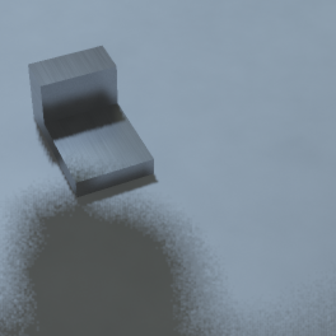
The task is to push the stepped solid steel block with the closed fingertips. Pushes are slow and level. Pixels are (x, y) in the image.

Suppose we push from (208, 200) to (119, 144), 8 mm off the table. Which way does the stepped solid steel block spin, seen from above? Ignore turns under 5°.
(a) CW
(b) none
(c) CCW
b
